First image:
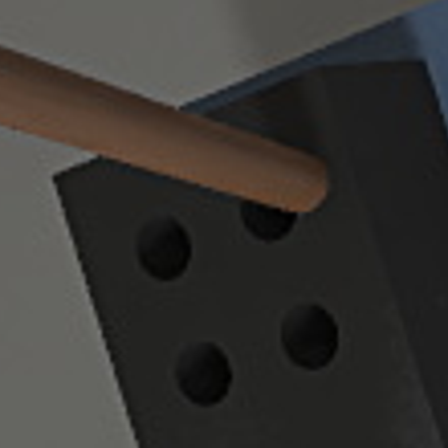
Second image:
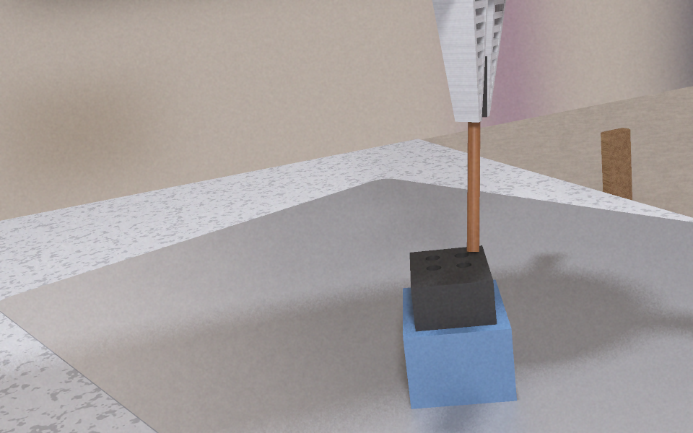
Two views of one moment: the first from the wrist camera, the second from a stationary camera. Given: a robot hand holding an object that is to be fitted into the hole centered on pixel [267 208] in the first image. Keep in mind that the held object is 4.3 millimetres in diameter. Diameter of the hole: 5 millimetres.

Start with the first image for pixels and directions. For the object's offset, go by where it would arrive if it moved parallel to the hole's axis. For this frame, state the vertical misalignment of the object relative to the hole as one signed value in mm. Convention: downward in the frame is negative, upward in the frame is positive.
+1.3 mm

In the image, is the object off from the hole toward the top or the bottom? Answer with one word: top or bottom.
top

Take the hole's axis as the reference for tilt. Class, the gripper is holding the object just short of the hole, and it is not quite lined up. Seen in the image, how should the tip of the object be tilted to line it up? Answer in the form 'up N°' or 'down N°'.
up 16°

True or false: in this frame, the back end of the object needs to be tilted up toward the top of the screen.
False

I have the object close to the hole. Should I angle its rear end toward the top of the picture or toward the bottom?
Bottom

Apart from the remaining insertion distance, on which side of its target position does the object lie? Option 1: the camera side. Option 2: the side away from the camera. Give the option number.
1

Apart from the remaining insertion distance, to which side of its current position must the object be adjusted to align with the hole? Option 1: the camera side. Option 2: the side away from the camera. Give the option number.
2

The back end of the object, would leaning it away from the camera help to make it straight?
Yes

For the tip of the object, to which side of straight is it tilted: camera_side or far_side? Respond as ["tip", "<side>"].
["tip", "far_side"]

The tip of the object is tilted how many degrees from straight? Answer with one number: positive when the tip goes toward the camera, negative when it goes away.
-4°
